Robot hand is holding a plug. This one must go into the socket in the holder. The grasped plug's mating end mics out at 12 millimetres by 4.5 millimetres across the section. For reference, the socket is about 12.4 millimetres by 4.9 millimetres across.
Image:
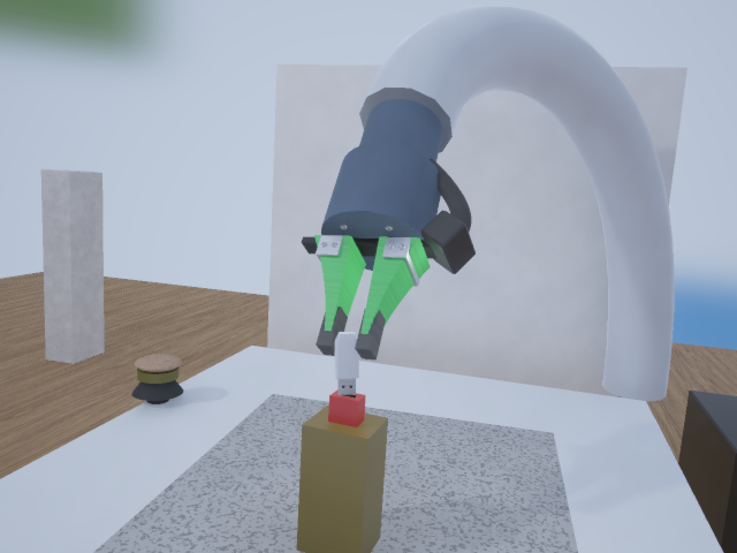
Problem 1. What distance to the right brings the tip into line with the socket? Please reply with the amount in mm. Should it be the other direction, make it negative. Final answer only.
1
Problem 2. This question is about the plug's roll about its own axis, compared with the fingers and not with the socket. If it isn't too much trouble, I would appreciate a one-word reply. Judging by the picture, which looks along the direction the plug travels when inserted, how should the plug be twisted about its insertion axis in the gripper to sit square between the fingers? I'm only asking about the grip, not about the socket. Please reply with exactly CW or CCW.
CW
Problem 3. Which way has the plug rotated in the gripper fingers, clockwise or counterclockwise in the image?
Counterclockwise
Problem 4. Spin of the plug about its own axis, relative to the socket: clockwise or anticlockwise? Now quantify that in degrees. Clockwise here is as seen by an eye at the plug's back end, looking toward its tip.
Unclear from this view: somewhere between 8 degrees anticlockwise and 38 degrees anticlockwise. A closer look or another angle would help.
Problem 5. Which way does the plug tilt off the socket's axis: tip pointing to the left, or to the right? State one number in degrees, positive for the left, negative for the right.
-3
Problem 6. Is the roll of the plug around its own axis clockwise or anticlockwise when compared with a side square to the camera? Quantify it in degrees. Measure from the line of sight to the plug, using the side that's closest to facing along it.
Hard to tell from this view: somewhere between 4 degrees clockwise and 26 degrees anticlockwise. I'd look again from closer, or from another side.
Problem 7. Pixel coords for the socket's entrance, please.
(347, 395)
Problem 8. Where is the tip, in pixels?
(347, 393)
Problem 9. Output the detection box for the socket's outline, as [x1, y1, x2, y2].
[337, 392, 357, 398]
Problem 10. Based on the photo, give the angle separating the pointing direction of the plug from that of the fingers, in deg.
38 degrees
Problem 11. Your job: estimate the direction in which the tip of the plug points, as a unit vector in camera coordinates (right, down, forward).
[0.00, 0.99, 0.13]
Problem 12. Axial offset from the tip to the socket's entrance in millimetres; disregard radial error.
2 mm
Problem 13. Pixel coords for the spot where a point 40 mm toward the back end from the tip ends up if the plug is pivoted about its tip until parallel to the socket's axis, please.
(350, 336)
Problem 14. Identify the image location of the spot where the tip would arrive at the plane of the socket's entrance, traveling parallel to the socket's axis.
(346, 396)
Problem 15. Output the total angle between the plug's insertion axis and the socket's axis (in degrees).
4 degrees
